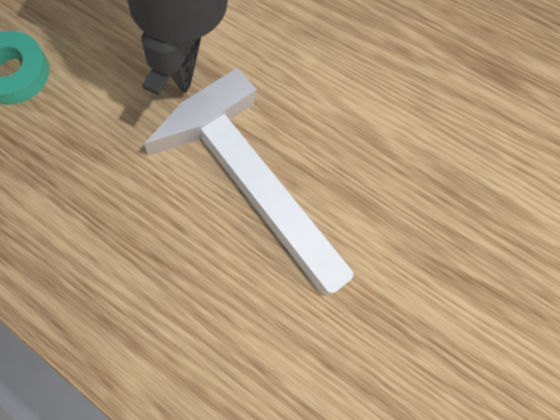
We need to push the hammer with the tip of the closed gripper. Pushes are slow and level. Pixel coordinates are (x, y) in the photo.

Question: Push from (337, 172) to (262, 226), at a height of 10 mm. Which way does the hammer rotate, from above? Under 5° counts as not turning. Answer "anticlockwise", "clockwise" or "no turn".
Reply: clockwise
